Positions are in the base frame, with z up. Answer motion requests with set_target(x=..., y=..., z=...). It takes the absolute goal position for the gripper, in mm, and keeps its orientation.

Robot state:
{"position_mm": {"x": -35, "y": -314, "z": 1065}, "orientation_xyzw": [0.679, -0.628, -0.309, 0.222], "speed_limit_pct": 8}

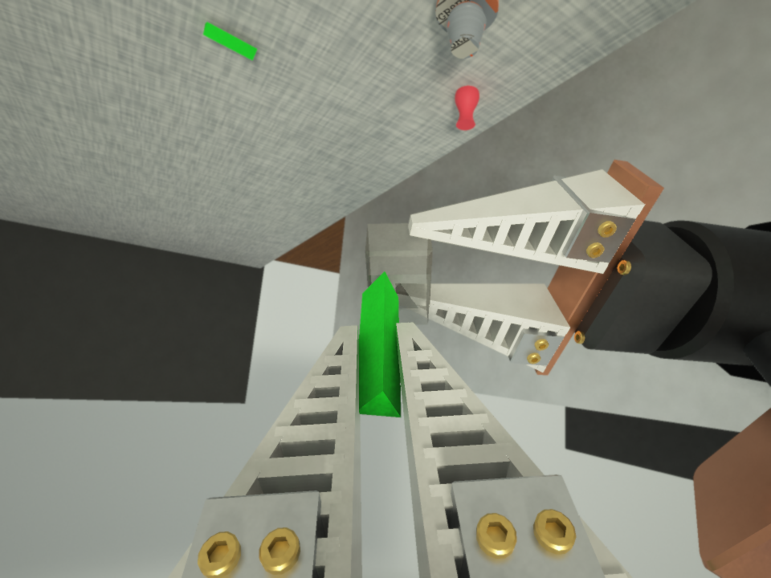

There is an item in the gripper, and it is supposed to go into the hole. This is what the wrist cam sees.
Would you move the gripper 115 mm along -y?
set_target(x=-35, y=-429, z=1065)

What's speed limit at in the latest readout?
8%
